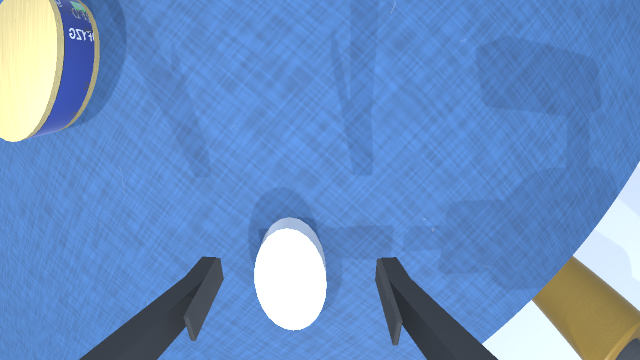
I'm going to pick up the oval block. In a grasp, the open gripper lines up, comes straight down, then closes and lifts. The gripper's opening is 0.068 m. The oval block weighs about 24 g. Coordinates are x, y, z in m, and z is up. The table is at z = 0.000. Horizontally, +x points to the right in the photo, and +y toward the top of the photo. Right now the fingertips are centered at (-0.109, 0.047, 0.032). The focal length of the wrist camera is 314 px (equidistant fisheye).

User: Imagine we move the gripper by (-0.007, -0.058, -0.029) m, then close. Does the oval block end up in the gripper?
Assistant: No
